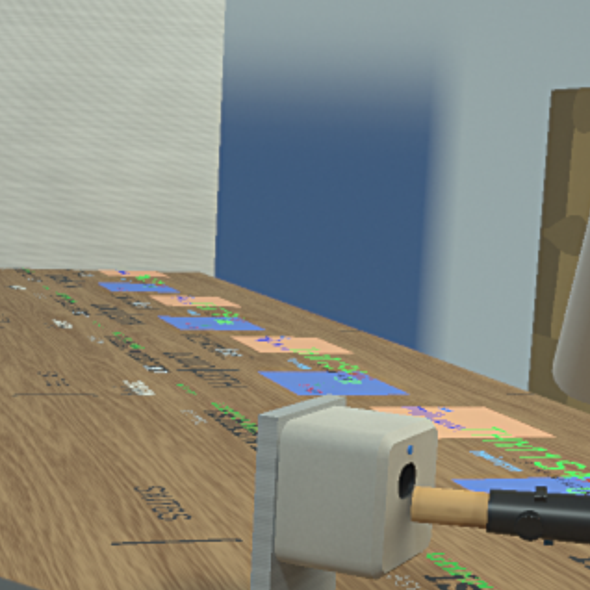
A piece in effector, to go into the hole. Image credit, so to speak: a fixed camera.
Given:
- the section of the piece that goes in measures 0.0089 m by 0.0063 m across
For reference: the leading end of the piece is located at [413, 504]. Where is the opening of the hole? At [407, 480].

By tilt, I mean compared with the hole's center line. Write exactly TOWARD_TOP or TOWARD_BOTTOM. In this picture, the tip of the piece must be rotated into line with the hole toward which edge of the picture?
TOWARD_TOP

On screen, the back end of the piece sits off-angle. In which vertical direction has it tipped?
Up

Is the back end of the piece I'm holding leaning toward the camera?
No.

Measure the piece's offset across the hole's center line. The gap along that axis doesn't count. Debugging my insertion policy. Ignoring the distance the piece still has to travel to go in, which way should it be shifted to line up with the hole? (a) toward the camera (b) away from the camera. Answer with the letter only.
a

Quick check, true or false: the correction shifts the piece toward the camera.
True

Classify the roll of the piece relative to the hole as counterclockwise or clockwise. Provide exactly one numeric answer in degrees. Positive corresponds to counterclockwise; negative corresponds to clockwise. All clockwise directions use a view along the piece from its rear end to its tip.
10
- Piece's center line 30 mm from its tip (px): [563, 517]
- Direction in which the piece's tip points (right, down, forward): [-0.97, -0.07, 0.22]
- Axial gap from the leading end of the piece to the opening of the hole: 1.3 mm
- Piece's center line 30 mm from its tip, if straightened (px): [557, 527]
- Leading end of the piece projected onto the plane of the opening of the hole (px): [407, 503]
